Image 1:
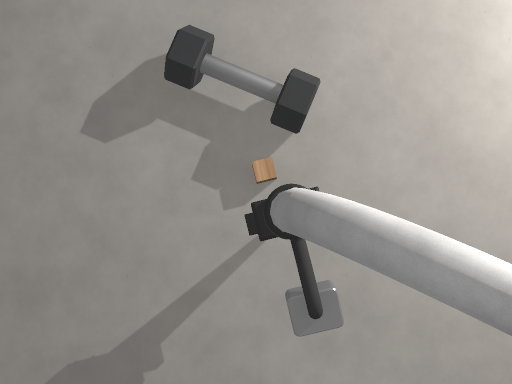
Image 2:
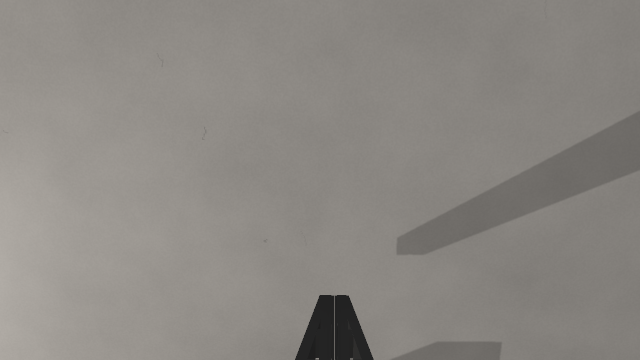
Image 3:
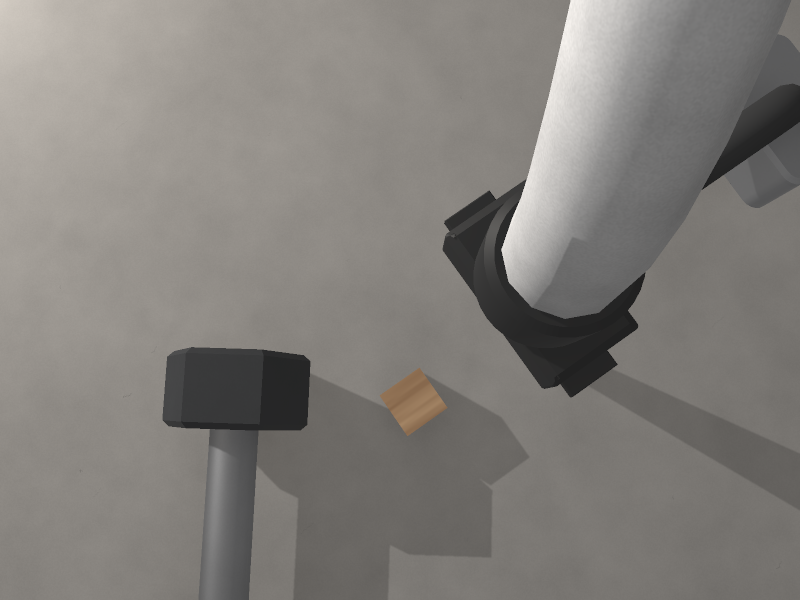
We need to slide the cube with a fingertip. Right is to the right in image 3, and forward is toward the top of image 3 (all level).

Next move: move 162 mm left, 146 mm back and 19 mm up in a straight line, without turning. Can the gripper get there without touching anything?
No.
